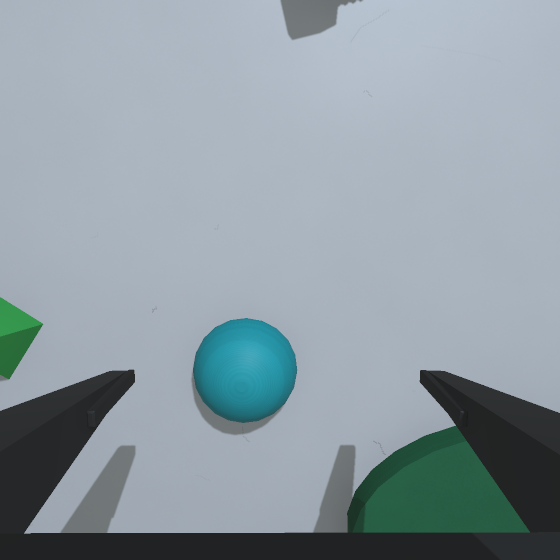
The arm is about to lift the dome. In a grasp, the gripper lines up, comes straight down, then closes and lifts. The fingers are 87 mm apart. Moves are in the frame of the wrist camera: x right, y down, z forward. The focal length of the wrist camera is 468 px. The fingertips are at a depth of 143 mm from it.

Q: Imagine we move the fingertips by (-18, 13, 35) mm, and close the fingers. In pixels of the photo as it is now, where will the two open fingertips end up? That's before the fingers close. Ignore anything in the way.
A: (116, 390) and (344, 390)

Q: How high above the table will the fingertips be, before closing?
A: 26 mm

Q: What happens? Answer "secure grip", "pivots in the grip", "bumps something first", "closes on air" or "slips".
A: closes on air

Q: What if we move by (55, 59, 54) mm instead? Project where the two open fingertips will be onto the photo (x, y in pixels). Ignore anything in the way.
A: (305, 489) and (512, 488)

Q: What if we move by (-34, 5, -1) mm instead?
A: (21, 391) and (307, 391)
